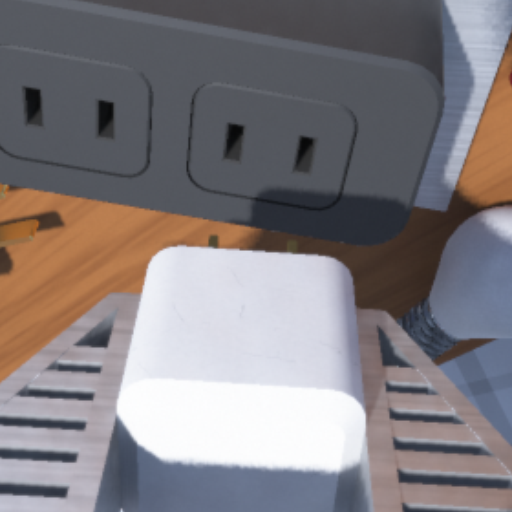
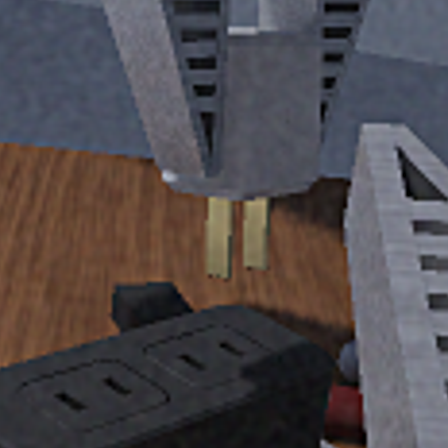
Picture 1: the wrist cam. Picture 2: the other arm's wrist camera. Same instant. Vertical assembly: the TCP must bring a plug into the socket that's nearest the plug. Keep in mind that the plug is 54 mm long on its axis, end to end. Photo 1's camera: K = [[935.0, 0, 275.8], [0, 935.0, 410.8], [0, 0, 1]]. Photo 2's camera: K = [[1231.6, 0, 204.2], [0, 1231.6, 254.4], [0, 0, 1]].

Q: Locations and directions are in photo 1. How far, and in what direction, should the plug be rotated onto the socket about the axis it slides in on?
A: 4.5 degrees clockwise

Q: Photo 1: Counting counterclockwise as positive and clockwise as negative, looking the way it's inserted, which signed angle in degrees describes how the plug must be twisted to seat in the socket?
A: -4.5°

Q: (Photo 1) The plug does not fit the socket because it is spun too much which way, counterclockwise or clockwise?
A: counterclockwise

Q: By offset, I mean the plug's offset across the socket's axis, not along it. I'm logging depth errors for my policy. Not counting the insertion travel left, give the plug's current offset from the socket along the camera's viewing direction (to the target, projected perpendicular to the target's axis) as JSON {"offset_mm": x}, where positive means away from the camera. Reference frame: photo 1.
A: {"offset_mm": 4}

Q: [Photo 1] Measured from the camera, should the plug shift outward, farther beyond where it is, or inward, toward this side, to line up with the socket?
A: Inward

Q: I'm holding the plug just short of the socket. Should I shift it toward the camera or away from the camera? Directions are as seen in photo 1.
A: I should shift it toward the camera.

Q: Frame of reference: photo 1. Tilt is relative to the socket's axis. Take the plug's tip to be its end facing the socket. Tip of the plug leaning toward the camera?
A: No

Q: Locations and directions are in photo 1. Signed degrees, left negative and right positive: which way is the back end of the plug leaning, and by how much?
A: +3.0°

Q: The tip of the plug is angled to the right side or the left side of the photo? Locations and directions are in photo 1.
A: It is angled to the left side.
